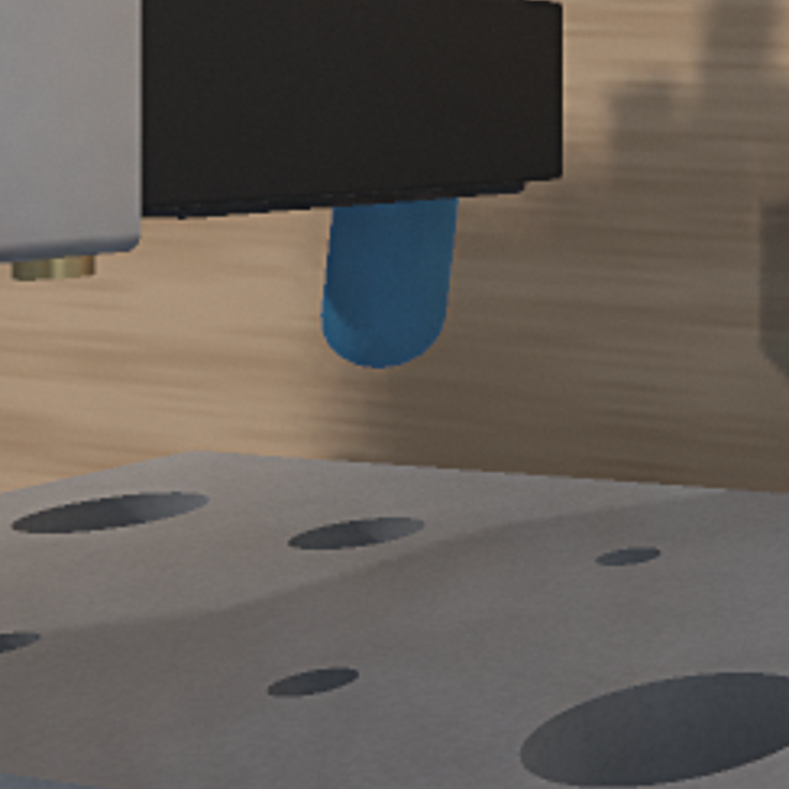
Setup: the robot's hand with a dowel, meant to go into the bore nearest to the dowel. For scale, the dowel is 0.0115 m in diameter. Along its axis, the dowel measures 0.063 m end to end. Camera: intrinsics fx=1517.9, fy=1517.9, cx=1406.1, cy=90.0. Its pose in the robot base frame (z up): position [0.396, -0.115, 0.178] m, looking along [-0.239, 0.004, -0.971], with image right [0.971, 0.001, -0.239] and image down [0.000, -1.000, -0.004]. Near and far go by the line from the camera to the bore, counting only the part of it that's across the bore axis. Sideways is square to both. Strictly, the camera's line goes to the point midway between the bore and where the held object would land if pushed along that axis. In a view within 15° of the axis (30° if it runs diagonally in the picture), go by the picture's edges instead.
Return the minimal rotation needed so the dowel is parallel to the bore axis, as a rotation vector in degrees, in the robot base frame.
[-1, 0, 8]
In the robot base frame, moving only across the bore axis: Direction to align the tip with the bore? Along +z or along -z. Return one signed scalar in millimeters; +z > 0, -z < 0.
1.2
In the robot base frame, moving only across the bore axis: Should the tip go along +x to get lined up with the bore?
No
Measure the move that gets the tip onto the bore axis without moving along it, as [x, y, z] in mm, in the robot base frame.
[-1.4, 0.0, 1.2]
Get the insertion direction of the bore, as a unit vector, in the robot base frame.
[0.00, -1.00, 0.00]
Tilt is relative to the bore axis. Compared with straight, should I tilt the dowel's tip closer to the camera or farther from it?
Closer to the camera.
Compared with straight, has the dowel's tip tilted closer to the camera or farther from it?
Farther from the camera.
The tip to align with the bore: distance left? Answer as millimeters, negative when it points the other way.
1.8
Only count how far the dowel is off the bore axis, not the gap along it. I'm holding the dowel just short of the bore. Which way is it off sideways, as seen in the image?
Right.
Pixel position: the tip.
x=379, y=365
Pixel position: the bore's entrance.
x=358, y=533
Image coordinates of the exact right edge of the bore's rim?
x=425, y=524
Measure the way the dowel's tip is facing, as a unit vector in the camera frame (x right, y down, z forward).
[-0.14, 0.99, 0.05]
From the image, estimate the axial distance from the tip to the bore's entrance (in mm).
18.2
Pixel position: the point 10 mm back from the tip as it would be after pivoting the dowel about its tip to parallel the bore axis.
x=379, y=274
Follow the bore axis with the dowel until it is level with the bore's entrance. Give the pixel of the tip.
x=378, y=531
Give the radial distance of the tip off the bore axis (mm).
1.9
